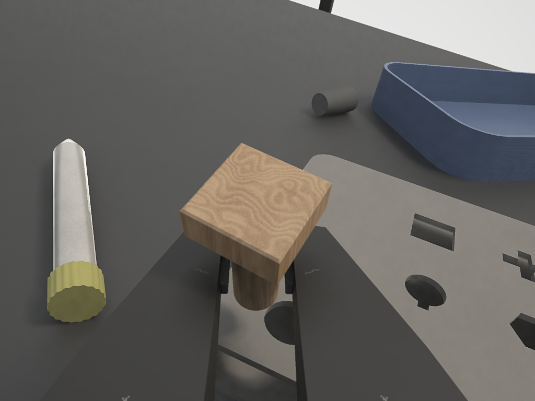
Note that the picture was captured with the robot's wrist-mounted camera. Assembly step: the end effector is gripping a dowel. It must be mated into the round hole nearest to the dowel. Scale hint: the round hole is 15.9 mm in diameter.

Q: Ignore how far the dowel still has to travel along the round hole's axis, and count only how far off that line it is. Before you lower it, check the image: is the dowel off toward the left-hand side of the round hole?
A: Yes
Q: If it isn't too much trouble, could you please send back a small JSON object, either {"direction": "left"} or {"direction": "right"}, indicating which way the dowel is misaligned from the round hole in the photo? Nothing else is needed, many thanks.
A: {"direction": "left"}
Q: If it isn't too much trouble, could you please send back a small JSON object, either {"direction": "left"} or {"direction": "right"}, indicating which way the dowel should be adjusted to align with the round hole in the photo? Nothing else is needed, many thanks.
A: {"direction": "right"}
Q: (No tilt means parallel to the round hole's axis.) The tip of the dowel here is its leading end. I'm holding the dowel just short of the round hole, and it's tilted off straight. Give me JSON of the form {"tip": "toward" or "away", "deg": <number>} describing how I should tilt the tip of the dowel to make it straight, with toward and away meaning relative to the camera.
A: {"tip": "toward", "deg": 18}
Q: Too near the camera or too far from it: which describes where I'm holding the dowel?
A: Too near the camera.
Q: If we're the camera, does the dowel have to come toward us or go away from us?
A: away from us
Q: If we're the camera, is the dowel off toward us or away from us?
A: toward us
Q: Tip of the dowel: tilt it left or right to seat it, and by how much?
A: Left by 4°
